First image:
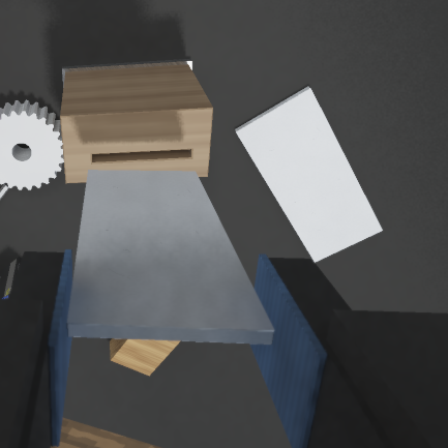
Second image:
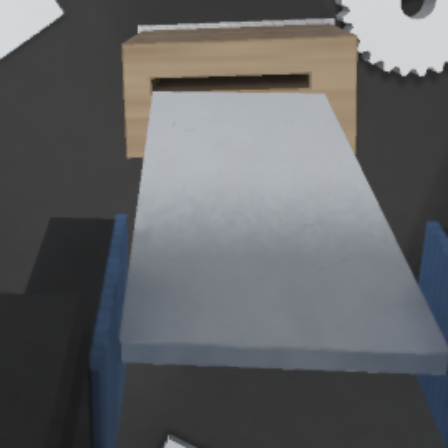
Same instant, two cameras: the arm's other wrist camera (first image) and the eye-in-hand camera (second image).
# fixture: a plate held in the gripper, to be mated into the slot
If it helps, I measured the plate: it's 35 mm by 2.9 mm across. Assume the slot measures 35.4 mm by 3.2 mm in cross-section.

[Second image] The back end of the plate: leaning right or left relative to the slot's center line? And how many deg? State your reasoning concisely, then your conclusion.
Tip at (237,98)
50 mm back along its center line: (255,201)
If it were straight, that would be at (243,145)
The difference has a component of 13.9 px right
At about 6.75 px/mm, that's 13.9 / 6.75 = 2.1 mm
Its back end leans asin(2.1 / 50) = 2° that way, so its tip points left
Answer: 2 degrees right
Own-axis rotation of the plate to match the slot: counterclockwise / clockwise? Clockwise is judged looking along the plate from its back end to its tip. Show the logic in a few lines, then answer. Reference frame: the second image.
Across its tip, its midline runs from (152,97) to (323,100)
Matched to the slot, that would run from (153,101) to (324,95)
So it's rolled about 3° clockwise
Answer: counterclockwise
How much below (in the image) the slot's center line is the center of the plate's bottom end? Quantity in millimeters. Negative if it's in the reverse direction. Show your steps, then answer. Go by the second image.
Tip at (237,98), slot at (229,83)
Gap along the axis ≈ 16.1 mm
Pushed straight in, it lands at (236,89)
Its miss has a component of 5.4 px toward the bottom of the picture
Scale that way ≈ 4.42 px/mm
Offset = 5.4 / 4.42 = 1.2 mm
Answer: 1.2
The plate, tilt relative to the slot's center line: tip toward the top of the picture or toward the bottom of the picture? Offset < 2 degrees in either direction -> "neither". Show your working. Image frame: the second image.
Tip at (237,98)
50 mm back along its center line: (255,201)
If it were straight, that would be at (243,145)
The difference has a component of 56.9 px toward the bottom of the picture
At about 6.51 px/mm, that's 56.9 / 6.51 = 8.7 mm
Its back end leans asin(8.7 / 50) = 10° that way, so its tip points toward the top of the picture
Answer: up
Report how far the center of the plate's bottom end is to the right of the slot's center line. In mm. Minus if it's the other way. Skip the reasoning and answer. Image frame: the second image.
1.6
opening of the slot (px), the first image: (141,156)
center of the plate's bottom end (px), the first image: (141,174)
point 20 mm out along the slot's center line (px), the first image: (146,183)
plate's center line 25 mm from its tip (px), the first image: (145,201)
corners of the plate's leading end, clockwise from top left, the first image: (88,169), (195,170), (194,179), (88,177)
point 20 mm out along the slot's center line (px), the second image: (230,95)
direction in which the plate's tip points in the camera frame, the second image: [0.08, -0.37, 0.93]
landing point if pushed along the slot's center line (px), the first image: (137,153)
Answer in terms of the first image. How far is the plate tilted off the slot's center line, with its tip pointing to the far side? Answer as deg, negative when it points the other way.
10
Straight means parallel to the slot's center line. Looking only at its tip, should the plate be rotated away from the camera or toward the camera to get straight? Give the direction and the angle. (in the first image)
Toward the camera, 10°
